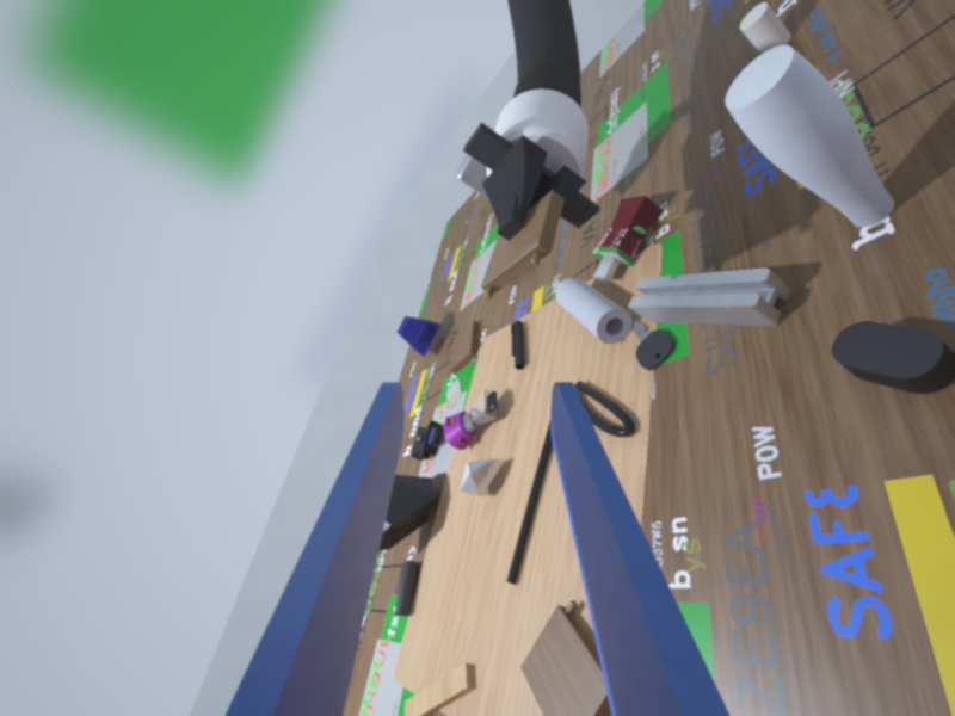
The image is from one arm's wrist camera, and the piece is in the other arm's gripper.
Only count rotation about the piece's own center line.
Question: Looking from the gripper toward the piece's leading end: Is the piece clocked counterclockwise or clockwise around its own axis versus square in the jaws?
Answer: Counterclockwise
